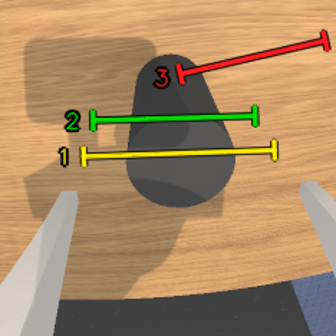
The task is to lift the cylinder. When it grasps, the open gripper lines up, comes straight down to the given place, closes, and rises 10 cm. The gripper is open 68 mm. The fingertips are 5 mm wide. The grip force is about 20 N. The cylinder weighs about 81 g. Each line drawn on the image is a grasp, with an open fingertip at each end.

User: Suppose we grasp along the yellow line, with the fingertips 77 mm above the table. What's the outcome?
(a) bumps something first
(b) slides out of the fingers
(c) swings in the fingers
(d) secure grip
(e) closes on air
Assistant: d
